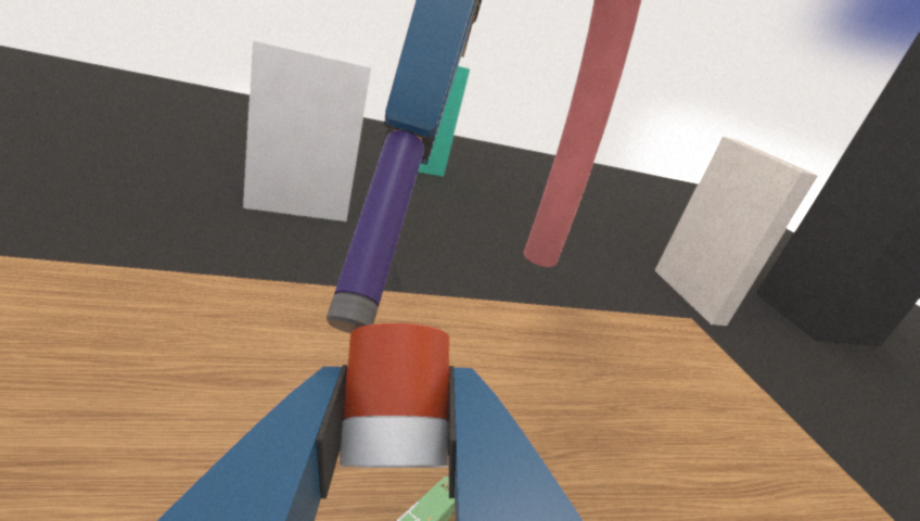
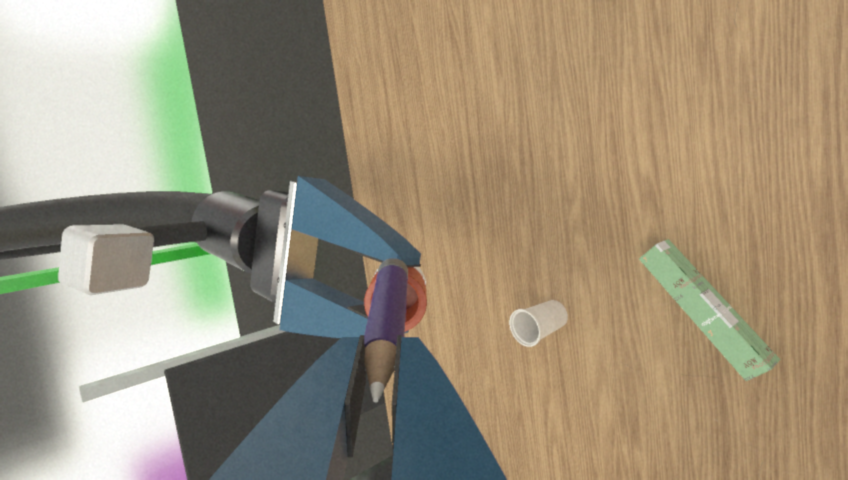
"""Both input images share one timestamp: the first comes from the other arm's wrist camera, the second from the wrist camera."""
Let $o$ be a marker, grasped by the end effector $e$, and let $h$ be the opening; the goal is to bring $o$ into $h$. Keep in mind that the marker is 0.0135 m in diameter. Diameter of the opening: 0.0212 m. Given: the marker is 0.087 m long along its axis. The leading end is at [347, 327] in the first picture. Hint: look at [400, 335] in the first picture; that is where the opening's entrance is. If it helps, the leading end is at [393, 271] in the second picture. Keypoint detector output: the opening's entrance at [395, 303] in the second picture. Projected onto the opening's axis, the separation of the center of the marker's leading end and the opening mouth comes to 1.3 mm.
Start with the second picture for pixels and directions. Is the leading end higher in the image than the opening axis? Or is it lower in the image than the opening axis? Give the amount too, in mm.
Higher, 15.1 mm
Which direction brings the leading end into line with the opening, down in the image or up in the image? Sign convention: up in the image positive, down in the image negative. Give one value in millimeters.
-15.1
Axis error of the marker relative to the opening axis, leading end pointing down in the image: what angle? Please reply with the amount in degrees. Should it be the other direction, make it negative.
-12
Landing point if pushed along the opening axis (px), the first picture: [347, 332]
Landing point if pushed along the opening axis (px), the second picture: [393, 270]
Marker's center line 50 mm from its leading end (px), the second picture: [385, 329]
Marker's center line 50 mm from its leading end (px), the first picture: [392, 183]
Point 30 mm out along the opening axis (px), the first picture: [404, 242]
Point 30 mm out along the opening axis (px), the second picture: [391, 324]
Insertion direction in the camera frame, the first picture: [0.00, 0.92, -0.38]
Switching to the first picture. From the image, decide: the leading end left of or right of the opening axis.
Left
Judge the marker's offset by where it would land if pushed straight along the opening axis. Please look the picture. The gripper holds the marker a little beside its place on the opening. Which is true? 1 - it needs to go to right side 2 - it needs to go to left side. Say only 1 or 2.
1
